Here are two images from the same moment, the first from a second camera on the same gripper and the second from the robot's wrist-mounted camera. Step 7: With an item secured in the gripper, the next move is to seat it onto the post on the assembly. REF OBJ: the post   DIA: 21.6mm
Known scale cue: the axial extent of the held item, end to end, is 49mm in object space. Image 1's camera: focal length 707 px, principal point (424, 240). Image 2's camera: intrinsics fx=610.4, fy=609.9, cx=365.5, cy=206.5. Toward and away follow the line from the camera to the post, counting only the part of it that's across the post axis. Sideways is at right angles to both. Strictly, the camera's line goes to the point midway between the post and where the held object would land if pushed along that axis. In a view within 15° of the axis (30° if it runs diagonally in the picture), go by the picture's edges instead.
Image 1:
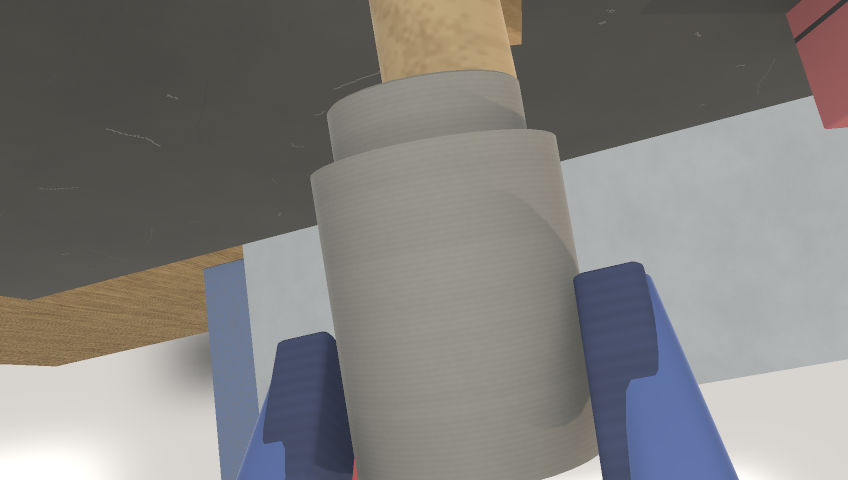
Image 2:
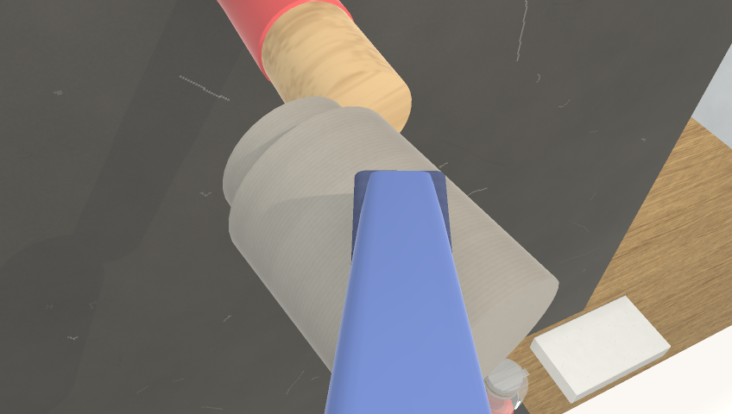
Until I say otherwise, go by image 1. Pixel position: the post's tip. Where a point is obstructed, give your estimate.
(456, 121)

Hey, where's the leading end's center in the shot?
(422, 100)

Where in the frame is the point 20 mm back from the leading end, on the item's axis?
(446, 243)

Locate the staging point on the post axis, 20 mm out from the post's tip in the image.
(479, 240)

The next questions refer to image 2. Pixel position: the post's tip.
(361, 120)

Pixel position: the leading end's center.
(288, 157)

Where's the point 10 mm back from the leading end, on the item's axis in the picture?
(319, 192)

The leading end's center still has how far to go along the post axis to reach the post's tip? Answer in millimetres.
2.9 mm

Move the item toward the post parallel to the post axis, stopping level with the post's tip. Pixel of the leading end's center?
(282, 147)

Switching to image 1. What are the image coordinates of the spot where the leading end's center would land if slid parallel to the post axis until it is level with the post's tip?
(419, 81)

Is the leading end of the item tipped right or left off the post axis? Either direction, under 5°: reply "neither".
neither

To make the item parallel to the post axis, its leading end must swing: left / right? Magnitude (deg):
1° left

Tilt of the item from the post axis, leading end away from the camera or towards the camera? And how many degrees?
12° towards

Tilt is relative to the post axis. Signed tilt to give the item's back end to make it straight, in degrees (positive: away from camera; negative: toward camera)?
-12°

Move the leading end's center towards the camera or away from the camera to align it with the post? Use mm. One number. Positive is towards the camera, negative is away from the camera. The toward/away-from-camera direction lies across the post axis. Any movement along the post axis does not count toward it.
-15.7

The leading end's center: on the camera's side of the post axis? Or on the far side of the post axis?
camera's side

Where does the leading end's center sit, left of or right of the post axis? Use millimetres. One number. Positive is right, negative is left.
-4.4

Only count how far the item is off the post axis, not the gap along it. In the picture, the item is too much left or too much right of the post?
Too much left
